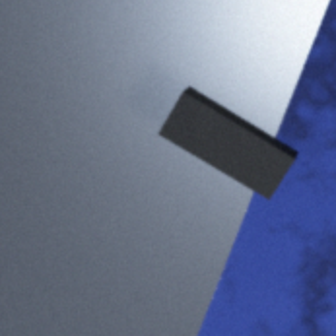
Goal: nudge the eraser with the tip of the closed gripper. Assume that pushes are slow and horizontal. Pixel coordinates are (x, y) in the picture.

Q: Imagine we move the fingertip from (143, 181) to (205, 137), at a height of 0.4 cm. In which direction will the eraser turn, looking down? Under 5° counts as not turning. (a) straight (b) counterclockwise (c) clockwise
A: c
